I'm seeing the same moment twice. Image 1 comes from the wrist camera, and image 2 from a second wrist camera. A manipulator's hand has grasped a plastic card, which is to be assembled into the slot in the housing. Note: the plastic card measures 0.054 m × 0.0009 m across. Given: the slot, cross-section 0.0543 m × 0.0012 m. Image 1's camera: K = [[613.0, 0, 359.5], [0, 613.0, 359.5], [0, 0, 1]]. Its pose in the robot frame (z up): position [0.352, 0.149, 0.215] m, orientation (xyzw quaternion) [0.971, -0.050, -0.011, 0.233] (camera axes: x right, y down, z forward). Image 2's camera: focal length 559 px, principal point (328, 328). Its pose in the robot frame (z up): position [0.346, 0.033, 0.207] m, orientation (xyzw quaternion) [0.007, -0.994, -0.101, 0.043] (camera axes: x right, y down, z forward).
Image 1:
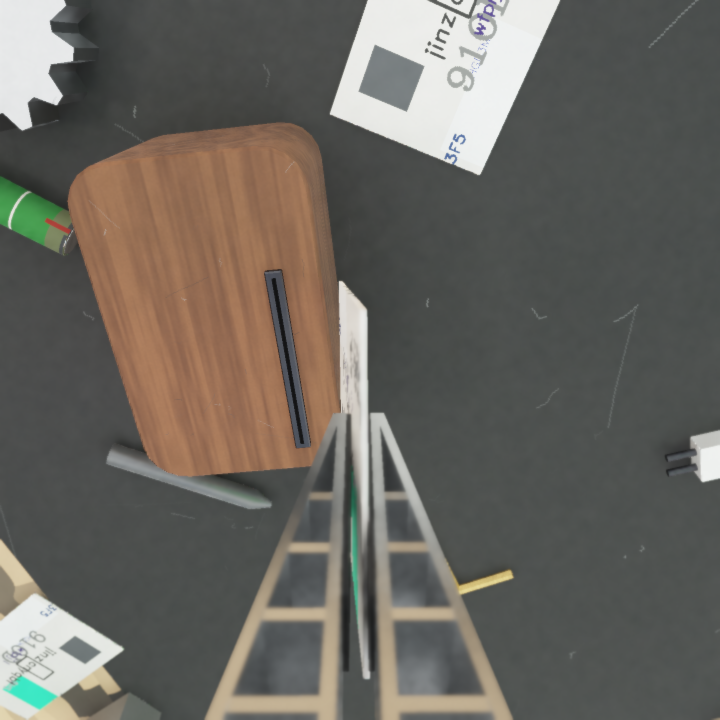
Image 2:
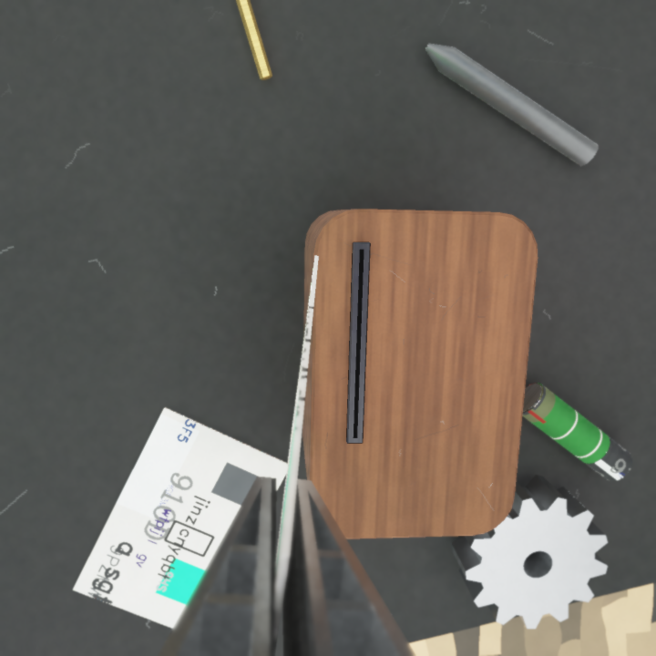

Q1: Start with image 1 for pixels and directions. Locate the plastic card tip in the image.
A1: (342, 379)

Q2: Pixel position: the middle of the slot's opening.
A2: (288, 366)

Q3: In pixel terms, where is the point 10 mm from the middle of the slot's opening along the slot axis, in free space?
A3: (285, 383)

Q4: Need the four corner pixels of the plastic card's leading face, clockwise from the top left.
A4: (338, 286), (342, 286), (344, 468), (341, 468)

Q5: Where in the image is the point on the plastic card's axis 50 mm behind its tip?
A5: (351, 430)

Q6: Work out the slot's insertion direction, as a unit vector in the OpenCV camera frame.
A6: [0.00, -0.45, 0.89]

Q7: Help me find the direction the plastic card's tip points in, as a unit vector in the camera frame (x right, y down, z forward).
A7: [-0.07, -0.17, 0.98]

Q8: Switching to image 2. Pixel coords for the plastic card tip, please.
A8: (303, 352)

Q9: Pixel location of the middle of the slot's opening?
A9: (358, 347)

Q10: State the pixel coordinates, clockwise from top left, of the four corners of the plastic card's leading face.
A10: (314, 260), (317, 261), (295, 429), (291, 429)

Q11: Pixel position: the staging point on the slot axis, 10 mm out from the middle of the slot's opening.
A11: (363, 356)

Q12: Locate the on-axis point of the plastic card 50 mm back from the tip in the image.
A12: (287, 492)

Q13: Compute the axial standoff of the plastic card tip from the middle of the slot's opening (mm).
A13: 9.1 mm

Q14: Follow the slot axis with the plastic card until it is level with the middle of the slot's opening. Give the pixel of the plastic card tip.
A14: (302, 343)

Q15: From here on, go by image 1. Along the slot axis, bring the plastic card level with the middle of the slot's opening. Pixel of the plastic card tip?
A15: (342, 364)

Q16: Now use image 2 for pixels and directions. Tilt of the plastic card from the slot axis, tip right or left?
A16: Right

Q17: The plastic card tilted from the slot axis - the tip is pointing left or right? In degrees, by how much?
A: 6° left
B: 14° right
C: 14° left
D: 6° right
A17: D

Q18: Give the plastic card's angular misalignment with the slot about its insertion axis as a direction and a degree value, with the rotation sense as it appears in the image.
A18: clockwise 6 deg

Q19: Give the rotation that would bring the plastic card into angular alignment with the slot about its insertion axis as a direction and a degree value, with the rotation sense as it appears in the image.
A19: anticlockwise 6 deg

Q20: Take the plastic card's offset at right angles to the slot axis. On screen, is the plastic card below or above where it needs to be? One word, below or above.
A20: above

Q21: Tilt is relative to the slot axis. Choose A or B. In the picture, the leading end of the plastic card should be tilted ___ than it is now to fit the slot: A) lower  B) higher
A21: A

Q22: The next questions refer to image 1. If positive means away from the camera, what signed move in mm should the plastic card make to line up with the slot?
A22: +3.1 mm

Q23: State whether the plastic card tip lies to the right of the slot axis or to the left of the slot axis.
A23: Right

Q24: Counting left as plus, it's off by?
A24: -15.4 mm
